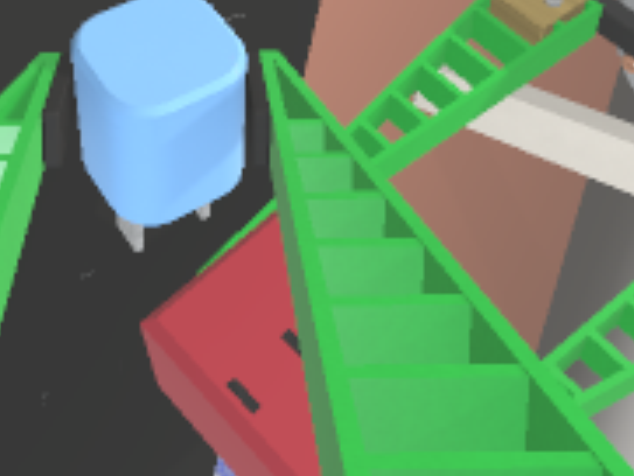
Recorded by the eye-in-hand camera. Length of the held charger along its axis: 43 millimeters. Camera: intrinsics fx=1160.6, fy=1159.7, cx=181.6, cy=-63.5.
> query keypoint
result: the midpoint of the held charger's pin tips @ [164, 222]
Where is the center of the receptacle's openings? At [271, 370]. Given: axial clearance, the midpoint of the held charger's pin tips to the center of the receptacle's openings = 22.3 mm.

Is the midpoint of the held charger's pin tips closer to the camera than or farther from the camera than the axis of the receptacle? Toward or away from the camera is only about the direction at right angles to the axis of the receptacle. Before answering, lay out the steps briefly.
Tip at [164, 222], receptacle at [271, 370]
Gap along the axis ≈ 22.3 mm
Pushed straight in, it lands at [178, 284]
Its miss has a component of 102.1 px farther from the camera
Scale that way ≈ 5.38 px/mm
Offset = 102.1 / 5.38 = 19.0 mm
Answer: farther
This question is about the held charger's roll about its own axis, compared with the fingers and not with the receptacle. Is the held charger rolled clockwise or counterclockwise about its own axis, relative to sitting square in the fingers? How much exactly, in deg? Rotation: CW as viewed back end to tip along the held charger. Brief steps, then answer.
Across its tip, its midline runs from [127, 240] to [200, 204]
Square in the fingers, that would run from [122, 222] to [206, 221]
So it's rolled about 30° counterclockwise
Answer: counterclockwise, 30°
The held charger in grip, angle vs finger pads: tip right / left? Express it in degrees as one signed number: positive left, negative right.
0
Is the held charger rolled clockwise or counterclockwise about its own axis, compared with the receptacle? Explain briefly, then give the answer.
Across its tip, its midline runs from [127, 240] to [200, 204]
Matched to the receptacle, that would run from [130, 245] to [196, 199]
So it's rolled about 9° clockwise
Answer: clockwise
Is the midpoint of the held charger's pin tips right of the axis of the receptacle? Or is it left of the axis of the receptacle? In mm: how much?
left, 13.3 mm
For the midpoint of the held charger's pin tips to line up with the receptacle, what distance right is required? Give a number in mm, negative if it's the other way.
13.3
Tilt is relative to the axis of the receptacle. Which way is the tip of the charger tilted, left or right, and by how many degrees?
Left, 6 degrees
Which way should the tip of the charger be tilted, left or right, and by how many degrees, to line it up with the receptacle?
Right, 6 degrees
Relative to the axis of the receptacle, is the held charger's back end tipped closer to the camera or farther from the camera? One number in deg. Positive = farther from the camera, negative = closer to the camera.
5
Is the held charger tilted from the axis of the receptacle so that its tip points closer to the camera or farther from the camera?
closer
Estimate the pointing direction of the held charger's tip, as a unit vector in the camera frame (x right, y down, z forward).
[0.01, 0.76, 0.66]
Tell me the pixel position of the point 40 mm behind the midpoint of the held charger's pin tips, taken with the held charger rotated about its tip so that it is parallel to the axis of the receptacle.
[130, 80]
